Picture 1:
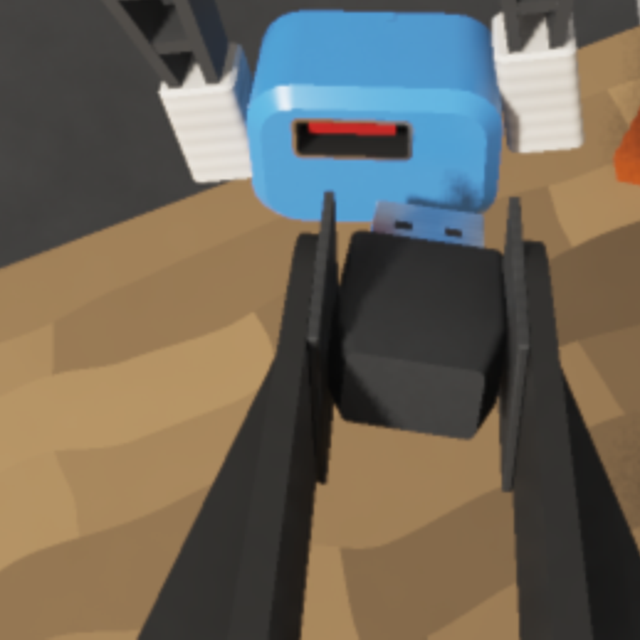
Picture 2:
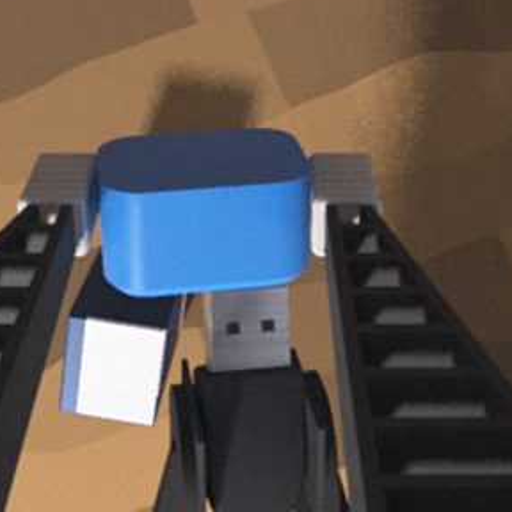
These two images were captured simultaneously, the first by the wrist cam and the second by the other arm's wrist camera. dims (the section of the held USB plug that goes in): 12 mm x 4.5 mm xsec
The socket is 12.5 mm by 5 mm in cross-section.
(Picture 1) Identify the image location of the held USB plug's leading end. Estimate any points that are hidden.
(428,224)
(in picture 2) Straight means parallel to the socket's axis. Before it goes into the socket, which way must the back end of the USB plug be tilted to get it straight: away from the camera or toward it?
The back end must be tilted 20° away from the camera.
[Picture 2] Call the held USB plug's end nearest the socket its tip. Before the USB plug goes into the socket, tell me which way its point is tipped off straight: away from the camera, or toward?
Away
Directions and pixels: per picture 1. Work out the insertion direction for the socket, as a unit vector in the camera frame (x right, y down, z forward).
[0.05, -0.61, 0.79]
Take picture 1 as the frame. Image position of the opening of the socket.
(352,139)
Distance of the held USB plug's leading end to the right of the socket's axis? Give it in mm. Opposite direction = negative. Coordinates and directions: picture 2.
+7.7
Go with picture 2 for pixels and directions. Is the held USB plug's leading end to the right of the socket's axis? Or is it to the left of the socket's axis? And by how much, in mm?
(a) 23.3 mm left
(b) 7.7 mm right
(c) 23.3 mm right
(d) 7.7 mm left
b
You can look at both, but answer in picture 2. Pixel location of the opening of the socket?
(192,277)
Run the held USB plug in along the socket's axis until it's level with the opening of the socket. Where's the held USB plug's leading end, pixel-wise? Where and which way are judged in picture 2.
(245,249)
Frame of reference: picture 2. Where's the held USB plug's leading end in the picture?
(245,285)
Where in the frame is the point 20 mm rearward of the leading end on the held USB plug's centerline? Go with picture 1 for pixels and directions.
(418,317)
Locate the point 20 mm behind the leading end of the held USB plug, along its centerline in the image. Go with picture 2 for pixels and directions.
(249,421)
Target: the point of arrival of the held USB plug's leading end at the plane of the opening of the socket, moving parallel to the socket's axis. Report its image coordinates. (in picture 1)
(428,187)
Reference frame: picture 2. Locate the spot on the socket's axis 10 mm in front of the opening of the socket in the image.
(193,339)
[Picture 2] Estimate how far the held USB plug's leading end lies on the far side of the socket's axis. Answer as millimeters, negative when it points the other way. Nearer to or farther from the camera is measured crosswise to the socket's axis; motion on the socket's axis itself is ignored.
+8.0
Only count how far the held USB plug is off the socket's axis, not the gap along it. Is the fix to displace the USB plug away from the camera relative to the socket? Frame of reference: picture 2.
No
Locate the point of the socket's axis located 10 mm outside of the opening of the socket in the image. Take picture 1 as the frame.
(345,203)
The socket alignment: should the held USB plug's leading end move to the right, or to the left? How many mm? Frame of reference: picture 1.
8.9 mm left
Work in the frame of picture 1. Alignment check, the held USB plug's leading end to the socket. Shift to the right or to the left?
left
